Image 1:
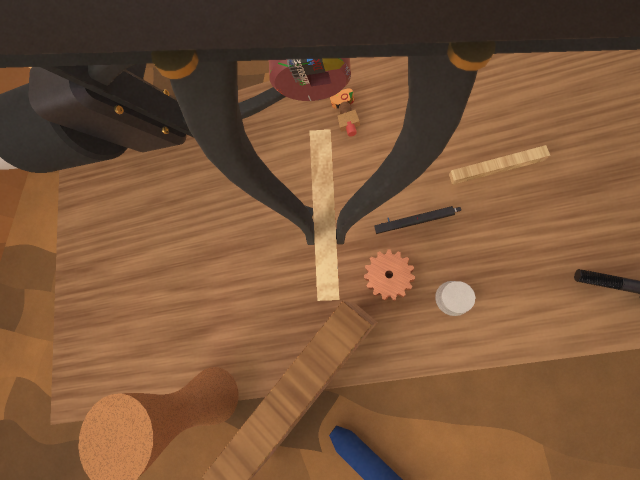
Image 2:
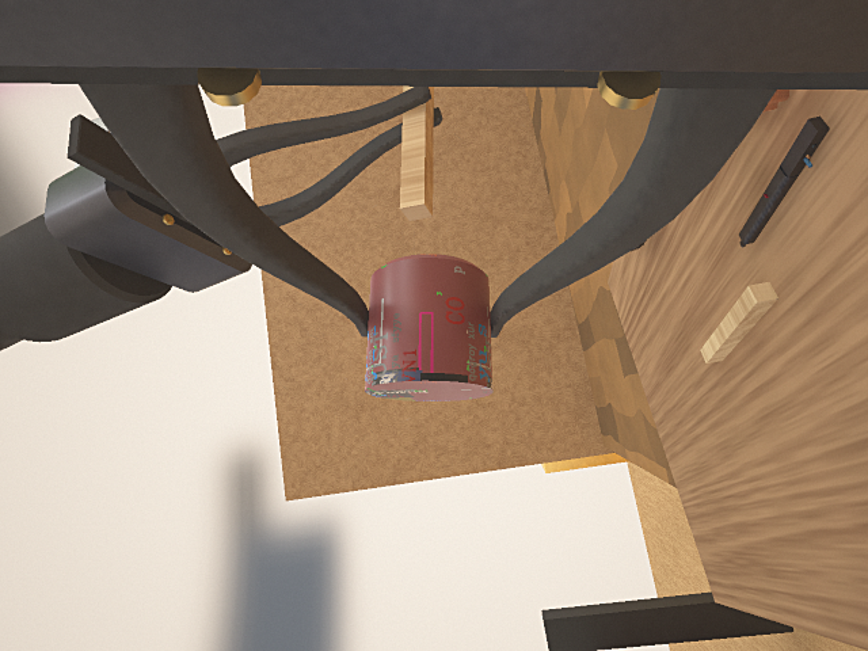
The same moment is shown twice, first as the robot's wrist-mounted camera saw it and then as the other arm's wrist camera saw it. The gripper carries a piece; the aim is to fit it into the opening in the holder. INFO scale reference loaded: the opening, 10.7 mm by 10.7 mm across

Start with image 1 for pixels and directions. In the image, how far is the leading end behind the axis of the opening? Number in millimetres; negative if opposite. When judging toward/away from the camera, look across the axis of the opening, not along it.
-4

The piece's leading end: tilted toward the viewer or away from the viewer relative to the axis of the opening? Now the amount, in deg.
0°

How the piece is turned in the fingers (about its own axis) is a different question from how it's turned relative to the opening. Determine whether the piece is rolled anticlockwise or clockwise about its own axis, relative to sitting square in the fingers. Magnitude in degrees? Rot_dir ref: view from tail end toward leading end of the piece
Anticlockwise, 2°

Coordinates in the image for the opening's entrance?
[319, 79]

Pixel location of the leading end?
[320, 134]

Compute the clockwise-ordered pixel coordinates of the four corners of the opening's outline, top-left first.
[306, 75], [328, 71], [331, 83], [311, 86]

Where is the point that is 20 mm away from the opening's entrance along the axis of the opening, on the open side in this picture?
[321, 118]

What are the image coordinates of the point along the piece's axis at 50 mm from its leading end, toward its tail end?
[325, 238]

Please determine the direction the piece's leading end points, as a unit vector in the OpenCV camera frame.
[-0.05, -1.00, 0.07]

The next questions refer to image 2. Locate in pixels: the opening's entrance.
[426, 283]

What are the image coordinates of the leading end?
[416, 212]

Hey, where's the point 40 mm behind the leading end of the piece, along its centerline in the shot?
[418, 126]

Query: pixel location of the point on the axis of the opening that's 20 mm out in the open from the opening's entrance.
[426, 233]

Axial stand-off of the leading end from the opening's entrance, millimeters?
29 mm

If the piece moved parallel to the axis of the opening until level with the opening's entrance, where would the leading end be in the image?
[415, 283]

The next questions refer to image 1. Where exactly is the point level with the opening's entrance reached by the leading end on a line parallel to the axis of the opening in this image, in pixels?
[317, 75]
